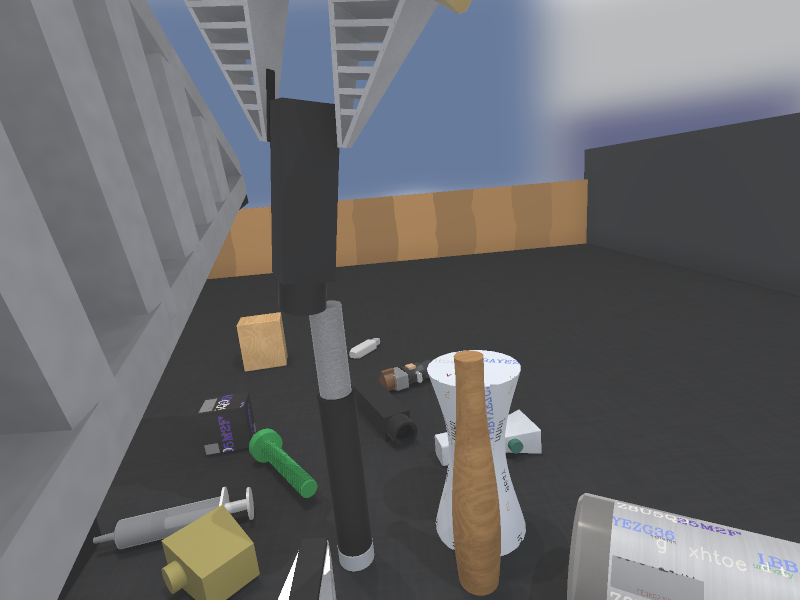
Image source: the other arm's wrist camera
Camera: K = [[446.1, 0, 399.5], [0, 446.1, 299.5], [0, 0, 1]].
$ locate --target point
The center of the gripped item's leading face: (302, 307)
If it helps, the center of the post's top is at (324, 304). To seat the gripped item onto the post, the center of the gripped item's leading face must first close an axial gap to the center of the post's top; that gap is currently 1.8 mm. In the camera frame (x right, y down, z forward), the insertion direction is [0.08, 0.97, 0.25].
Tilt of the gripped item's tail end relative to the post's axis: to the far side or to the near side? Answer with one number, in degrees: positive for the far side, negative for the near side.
-6
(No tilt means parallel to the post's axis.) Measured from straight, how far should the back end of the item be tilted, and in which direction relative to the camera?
6°, away from the camera
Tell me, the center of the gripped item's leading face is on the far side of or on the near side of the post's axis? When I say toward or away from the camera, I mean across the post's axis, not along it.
near side
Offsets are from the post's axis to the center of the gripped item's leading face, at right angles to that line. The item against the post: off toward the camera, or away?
toward the camera
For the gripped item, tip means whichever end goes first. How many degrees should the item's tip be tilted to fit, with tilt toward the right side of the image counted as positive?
8°
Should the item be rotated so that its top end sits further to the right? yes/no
no
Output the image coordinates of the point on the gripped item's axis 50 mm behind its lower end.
(303, 189)
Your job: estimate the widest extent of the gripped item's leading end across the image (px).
47 px
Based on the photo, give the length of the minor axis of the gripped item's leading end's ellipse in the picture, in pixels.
16 px
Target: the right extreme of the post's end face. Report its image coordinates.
(341, 302)
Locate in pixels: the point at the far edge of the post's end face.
(323, 301)
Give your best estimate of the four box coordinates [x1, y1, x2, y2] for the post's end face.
[308, 300, 341, 309]
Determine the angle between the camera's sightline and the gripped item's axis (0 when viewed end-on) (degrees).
70 degrees
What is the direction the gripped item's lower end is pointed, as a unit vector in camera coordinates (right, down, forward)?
[-0.08, 0.95, 0.32]
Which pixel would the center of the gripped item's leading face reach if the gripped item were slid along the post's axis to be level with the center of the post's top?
(303, 311)
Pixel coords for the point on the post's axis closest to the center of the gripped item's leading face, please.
(324, 301)
